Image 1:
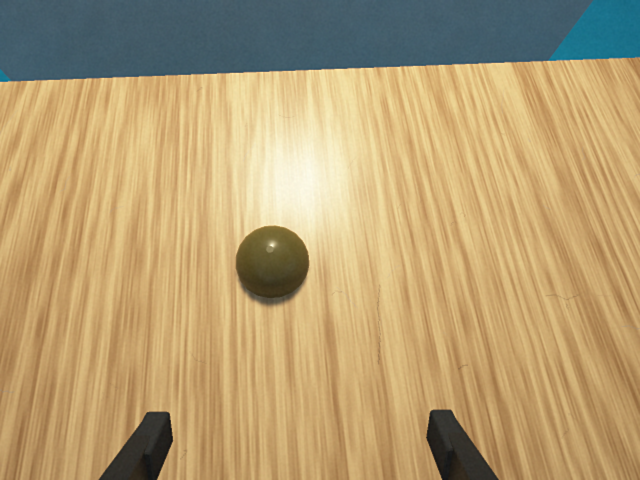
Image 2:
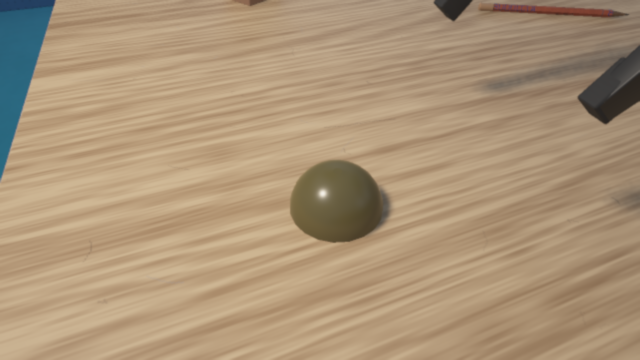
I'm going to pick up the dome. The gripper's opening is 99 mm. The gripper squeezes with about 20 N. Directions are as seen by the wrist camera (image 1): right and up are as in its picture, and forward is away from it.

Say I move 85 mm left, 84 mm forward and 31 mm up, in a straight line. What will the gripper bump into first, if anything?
The table
